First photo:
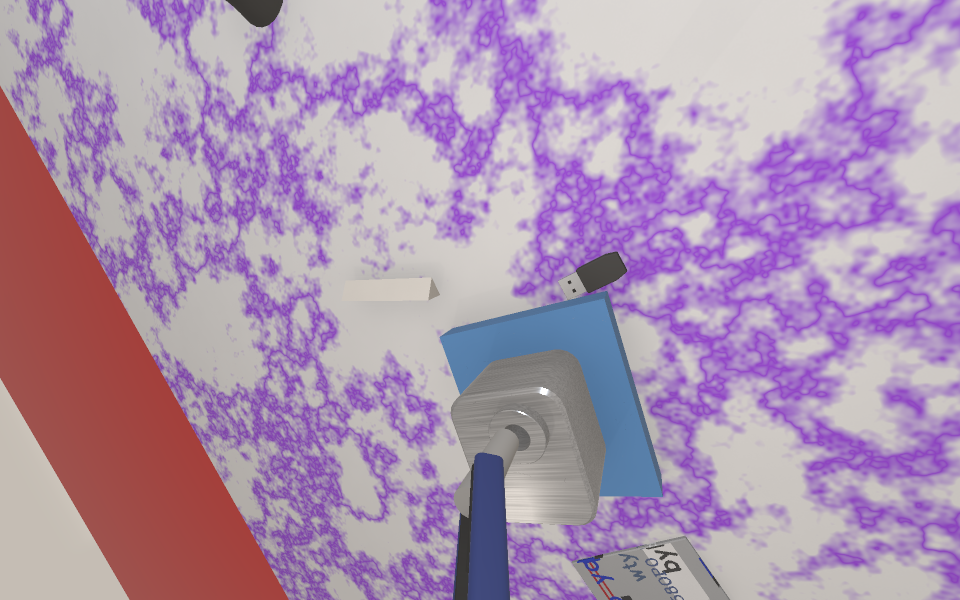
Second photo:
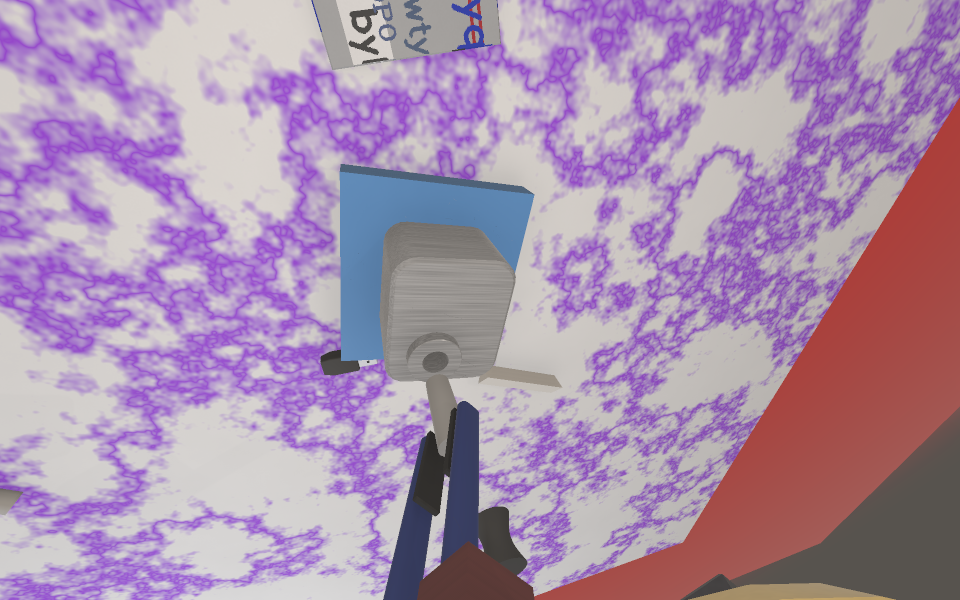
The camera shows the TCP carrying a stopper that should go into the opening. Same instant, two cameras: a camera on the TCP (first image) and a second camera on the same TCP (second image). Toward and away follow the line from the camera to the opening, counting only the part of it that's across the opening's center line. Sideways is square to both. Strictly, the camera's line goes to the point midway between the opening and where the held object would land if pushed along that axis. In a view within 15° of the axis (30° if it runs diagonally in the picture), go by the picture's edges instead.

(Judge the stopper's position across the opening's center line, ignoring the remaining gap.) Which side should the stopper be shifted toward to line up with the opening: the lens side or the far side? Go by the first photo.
the far side
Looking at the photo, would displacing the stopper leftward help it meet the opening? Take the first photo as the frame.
No
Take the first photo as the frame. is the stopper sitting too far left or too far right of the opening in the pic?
too far left
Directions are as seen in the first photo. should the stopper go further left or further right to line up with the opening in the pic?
further right
